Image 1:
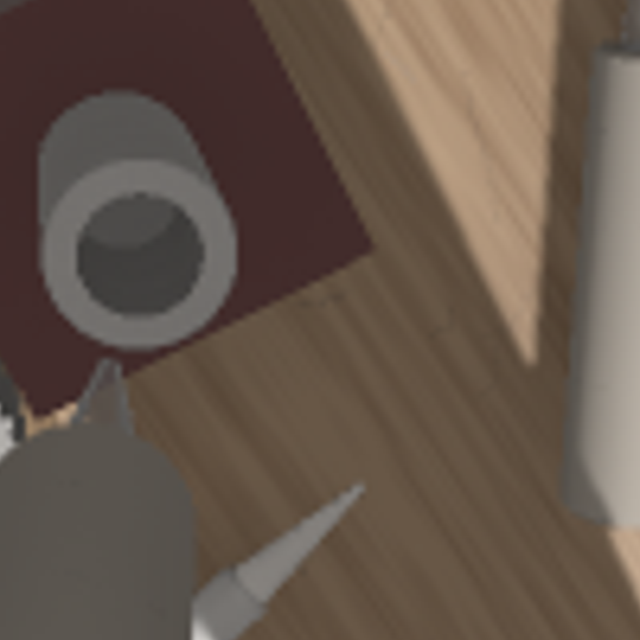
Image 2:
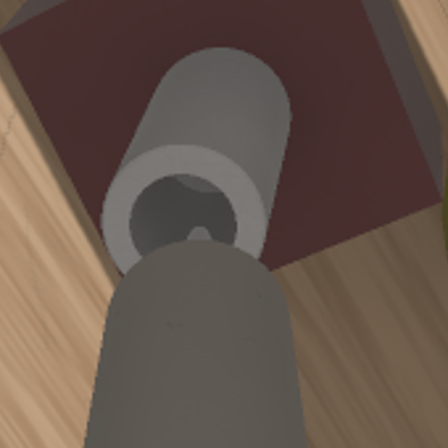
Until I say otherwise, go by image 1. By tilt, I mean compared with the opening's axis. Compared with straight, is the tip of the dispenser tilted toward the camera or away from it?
The tip is tilted 4.1° toward the camera.
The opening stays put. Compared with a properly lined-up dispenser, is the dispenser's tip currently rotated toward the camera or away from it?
The tip is rotated 4.1° toward the camera.
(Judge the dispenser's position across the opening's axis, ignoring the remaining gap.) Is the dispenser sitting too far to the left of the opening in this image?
Yes
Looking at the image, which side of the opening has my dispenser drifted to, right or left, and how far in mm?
Left, 6.0 mm
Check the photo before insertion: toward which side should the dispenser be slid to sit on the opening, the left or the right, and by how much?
The right, 6.0 mm
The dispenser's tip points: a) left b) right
b
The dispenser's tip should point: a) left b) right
a
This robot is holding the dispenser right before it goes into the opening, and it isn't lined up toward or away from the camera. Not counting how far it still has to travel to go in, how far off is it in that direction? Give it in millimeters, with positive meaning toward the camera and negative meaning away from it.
-6.2 mm
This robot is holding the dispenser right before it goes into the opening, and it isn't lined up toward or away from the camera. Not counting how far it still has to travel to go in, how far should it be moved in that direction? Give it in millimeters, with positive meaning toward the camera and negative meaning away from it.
+6.2 mm
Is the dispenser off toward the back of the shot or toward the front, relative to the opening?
Toward the back
